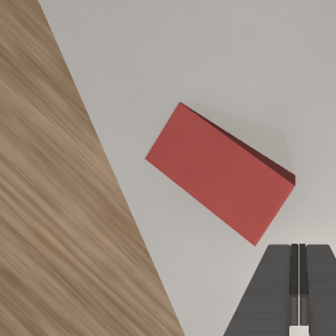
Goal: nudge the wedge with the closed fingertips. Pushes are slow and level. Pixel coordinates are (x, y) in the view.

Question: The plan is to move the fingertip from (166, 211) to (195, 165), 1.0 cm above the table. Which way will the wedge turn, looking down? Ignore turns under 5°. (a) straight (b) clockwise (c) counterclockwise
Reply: b
